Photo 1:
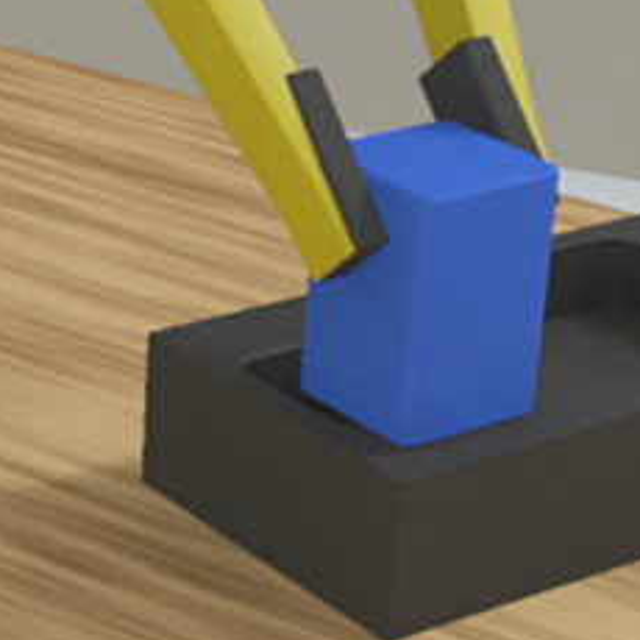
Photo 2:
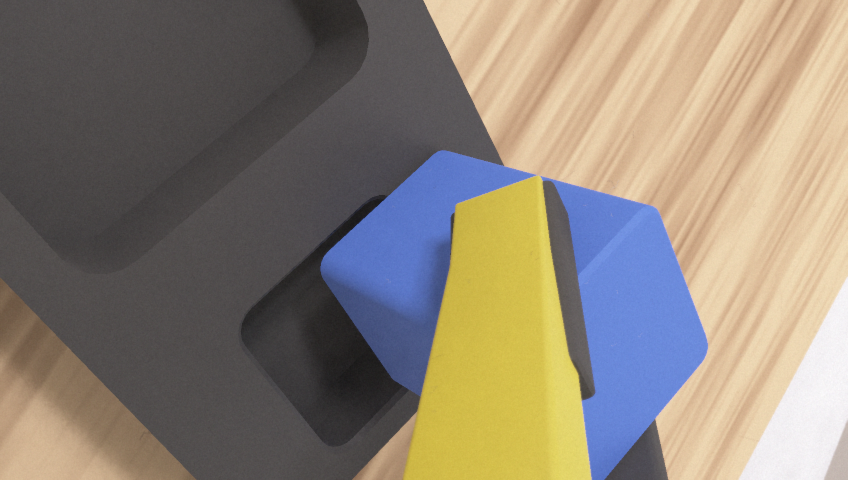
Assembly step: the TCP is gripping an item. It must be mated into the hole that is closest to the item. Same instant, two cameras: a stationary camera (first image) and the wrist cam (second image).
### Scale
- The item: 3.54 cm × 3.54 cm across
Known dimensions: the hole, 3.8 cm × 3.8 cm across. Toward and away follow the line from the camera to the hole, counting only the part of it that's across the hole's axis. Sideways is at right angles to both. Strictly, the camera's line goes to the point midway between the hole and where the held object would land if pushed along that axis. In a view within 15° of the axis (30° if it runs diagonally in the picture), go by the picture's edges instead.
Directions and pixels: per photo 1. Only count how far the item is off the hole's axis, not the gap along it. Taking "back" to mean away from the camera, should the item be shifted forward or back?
back

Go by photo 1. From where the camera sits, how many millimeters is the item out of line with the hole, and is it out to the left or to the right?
11.6 mm, to the right

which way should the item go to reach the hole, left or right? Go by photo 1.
left
